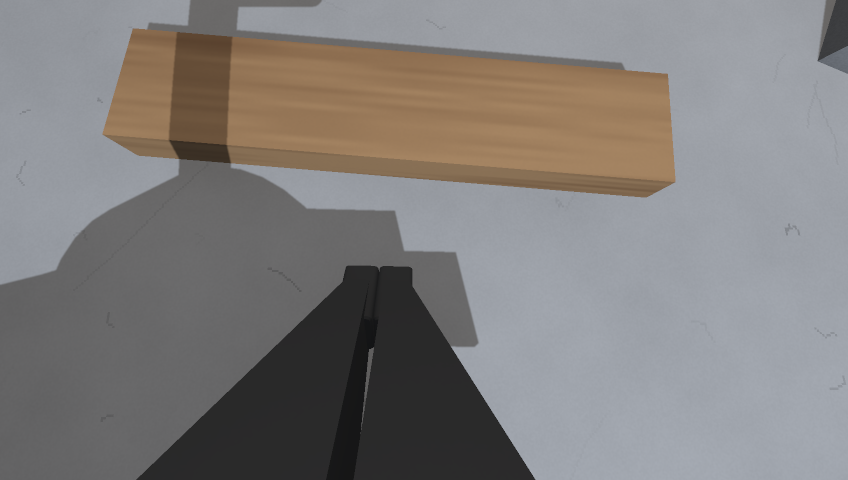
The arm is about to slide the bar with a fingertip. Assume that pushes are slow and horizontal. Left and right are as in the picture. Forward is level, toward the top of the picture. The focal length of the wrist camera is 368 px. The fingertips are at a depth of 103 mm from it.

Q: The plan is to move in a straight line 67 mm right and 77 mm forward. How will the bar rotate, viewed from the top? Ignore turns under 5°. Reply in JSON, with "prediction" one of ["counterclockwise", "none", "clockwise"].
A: {"prediction": "counterclockwise"}

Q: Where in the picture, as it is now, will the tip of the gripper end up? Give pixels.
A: (588, 47)
